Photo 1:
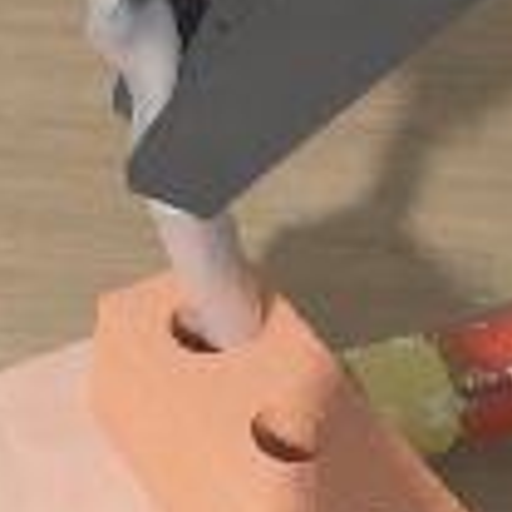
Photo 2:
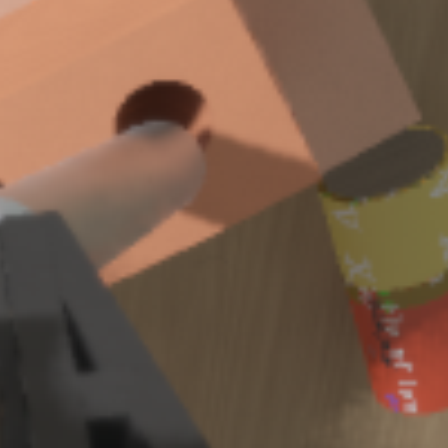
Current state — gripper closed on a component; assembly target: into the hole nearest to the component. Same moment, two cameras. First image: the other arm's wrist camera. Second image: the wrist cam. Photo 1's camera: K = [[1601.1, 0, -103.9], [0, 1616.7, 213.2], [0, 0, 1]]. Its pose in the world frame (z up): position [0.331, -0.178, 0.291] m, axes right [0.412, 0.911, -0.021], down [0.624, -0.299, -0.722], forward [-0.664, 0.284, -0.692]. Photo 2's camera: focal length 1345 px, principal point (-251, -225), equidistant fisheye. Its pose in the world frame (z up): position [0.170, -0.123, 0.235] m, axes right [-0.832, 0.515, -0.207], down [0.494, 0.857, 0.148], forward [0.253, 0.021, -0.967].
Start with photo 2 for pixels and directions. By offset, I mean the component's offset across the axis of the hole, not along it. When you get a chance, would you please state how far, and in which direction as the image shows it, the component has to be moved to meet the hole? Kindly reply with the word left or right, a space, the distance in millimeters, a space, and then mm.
right 1.1 mm

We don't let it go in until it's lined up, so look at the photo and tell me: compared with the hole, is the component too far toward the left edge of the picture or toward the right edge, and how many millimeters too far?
Toward the left edge, 1.1 mm

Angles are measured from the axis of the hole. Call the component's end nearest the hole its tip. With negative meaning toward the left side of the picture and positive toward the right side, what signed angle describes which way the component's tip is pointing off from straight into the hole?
+16°

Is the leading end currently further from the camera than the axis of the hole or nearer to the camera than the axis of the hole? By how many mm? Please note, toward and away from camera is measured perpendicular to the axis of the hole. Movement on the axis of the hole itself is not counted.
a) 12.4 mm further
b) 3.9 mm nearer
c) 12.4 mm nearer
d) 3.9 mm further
d

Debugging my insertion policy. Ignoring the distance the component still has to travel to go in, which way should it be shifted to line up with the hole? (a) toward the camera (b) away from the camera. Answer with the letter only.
a

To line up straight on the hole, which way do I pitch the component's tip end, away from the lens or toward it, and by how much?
Toward the lens, 20°

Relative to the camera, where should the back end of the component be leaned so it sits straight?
Away from the camera

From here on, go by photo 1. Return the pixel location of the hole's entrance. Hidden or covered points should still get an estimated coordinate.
(203, 327)

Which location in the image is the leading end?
(229, 320)

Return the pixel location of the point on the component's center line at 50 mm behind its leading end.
(183, 184)

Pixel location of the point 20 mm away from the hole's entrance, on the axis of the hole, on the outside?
(217, 240)

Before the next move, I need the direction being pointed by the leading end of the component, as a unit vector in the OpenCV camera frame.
[0.31, 0.43, 0.85]

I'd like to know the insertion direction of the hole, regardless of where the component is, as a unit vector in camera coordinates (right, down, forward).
[0.02, 0.72, 0.69]

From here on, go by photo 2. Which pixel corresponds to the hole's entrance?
(163, 126)

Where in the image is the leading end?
(161, 166)

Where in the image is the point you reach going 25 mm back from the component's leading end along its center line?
(96, 205)

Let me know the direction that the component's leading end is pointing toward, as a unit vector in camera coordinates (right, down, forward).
[0.53, 0.12, 0.84]

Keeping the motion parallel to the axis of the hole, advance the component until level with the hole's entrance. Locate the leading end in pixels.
(160, 159)

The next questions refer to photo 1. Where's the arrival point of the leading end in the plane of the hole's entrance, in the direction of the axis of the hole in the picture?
(228, 328)

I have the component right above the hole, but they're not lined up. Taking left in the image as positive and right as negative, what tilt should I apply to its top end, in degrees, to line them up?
-11°

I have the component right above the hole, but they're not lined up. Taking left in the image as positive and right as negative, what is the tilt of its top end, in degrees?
11°
